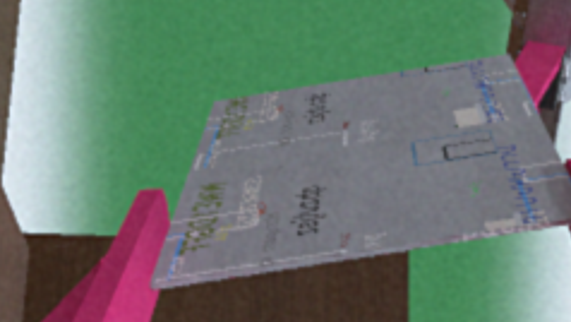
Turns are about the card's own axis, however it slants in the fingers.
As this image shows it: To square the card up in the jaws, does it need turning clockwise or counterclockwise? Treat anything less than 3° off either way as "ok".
clockwise
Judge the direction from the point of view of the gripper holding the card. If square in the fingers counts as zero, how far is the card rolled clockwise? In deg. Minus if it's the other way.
-5.0
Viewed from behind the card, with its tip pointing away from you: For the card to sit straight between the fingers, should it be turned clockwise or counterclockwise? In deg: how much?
clockwise, 5.0°
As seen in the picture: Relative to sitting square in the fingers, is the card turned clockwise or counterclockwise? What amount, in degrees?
counterclockwise, 5.0°
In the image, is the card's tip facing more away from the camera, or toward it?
away
